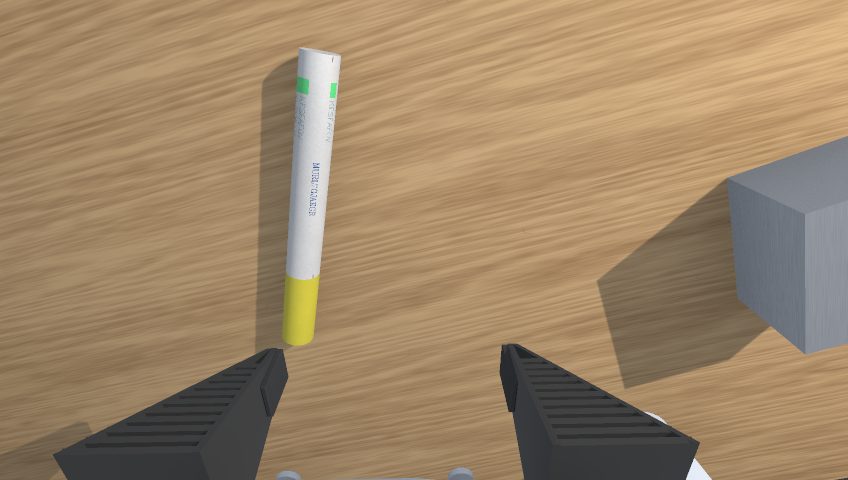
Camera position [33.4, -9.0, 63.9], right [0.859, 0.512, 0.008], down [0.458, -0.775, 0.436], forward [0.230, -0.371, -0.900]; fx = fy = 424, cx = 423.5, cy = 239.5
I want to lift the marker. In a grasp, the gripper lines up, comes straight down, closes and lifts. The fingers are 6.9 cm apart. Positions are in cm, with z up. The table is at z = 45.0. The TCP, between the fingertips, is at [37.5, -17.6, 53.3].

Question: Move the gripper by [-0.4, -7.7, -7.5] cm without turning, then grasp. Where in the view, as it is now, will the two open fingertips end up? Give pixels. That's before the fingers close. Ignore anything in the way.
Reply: [263, 359] and [389, 356]

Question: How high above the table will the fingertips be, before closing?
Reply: 0.8 cm

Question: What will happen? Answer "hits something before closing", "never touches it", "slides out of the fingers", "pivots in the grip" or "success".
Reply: never touches it

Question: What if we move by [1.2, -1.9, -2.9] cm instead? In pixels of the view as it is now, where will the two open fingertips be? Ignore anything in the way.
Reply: [315, 354] and [484, 351]

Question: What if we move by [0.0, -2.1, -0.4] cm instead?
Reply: [265, 395] and [464, 391]

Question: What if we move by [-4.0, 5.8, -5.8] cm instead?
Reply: [290, 107] and [475, 104]

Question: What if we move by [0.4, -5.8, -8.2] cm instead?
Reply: [295, 331] and [420, 329]
